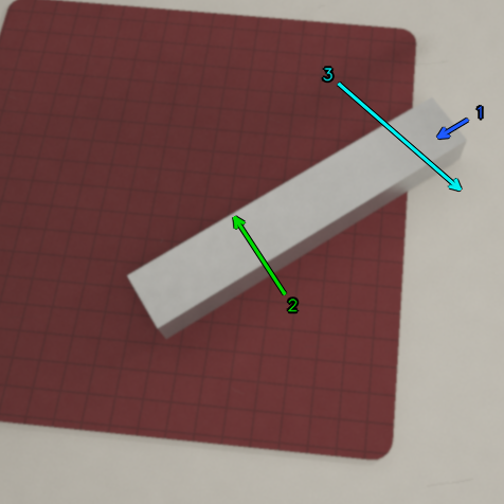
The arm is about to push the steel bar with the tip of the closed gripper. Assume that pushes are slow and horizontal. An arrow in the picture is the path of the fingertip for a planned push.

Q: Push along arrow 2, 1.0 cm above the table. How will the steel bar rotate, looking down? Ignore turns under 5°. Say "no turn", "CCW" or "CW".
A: CW

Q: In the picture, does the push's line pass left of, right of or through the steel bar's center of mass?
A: Left of it

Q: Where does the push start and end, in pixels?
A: From (284, 293) to (235, 218)
